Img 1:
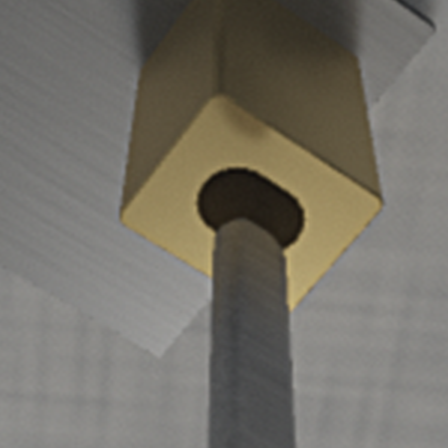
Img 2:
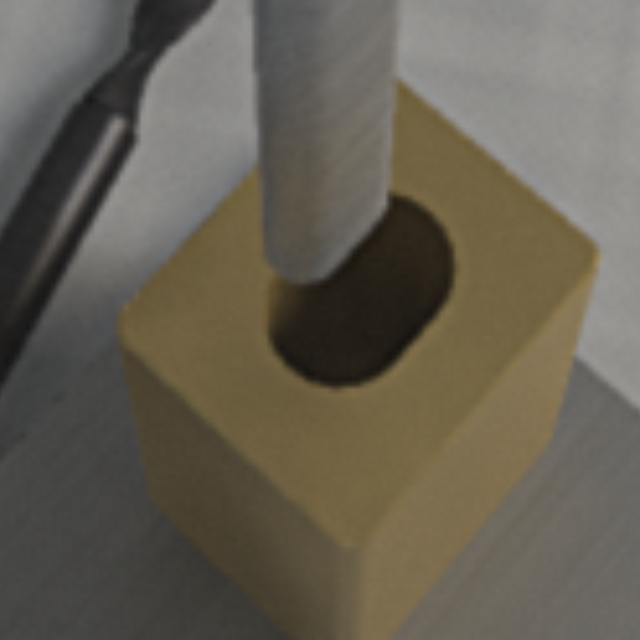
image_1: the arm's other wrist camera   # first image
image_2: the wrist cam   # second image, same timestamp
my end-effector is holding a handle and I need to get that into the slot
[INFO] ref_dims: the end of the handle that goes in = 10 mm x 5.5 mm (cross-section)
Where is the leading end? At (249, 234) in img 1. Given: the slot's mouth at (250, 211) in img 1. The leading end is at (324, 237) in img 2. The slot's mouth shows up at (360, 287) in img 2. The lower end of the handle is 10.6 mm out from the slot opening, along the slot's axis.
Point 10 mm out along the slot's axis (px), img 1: (251, 249)
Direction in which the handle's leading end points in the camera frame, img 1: [0.00, -0.52, 0.85]
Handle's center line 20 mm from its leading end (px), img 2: (326, 130)
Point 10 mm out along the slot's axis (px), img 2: (362, 241)
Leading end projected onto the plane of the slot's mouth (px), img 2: (324, 287)
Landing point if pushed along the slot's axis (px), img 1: (249, 194)
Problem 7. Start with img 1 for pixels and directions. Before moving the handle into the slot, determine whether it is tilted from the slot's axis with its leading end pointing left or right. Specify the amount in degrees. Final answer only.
0.0°
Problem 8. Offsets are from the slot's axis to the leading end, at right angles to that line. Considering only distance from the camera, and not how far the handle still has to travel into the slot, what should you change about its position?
Move it farther from the camera
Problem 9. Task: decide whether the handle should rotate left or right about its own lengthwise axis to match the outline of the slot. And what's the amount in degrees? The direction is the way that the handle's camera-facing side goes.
0.0°
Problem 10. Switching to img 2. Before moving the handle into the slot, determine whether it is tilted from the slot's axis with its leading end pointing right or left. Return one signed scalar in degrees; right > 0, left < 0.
0.0
